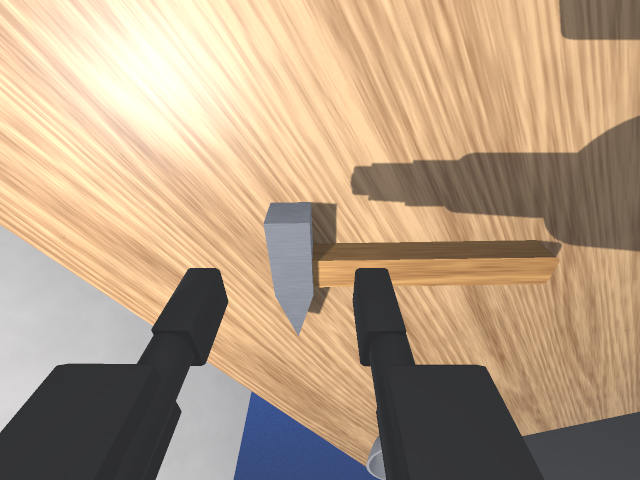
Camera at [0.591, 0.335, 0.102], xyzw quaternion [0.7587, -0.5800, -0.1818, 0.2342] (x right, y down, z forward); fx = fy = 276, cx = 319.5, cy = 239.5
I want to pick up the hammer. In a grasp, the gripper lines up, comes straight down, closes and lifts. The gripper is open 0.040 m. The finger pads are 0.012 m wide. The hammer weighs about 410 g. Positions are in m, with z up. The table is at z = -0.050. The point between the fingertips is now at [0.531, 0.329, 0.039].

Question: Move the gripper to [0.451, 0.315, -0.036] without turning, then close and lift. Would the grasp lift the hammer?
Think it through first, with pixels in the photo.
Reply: Open fingertips: [267, 294] and [324, 294]
Their height above the table: 0.014 m
Way in: clear.
The fingers overlap it by 0.011 m from their tips.
Width at the pads: 0.022 m
Once gripped, the pads press on it about 15° from head-on.
Weight: about 410 g
Center of mass: [306, 264], 0.027 m horizontally from the middle of where it's gripped
The pads can hold that.
Answer: Yes

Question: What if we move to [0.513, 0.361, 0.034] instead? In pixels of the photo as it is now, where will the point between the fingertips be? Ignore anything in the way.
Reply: [190, 294]

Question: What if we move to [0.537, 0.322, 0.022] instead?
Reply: [318, 243]

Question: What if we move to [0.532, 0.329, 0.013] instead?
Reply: [296, 235]

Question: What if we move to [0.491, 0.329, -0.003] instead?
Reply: [281, 282]

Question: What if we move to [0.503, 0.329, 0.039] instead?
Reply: [274, 339]

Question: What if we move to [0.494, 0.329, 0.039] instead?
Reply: [270, 352]

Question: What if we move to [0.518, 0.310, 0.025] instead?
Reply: [335, 292]
